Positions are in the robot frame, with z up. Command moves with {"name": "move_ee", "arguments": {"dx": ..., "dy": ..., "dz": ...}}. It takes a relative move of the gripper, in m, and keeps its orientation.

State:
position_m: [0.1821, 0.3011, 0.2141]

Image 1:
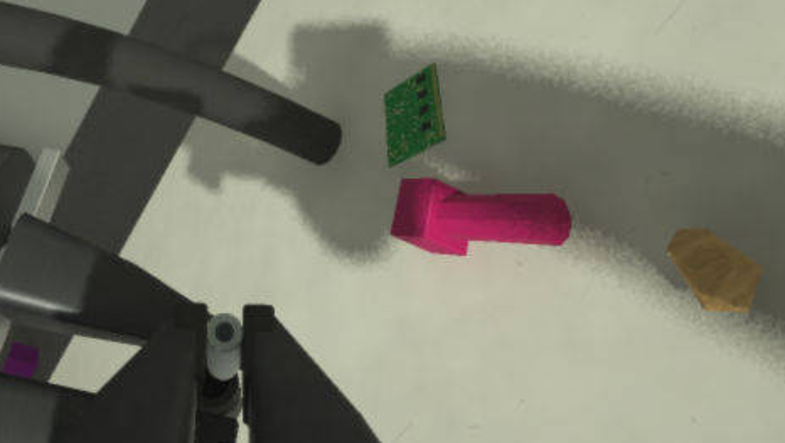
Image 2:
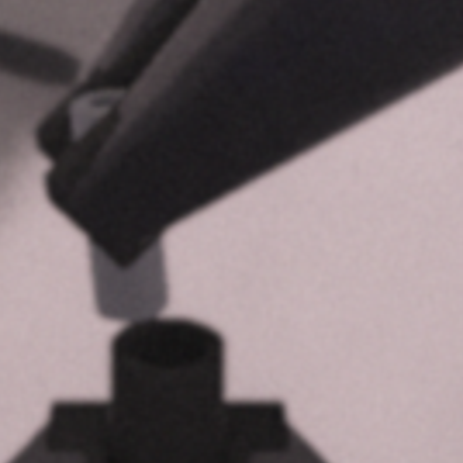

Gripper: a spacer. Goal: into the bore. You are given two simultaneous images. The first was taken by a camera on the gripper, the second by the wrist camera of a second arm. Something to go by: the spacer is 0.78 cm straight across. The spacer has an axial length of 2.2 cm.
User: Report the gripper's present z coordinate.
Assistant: 0.2141 m
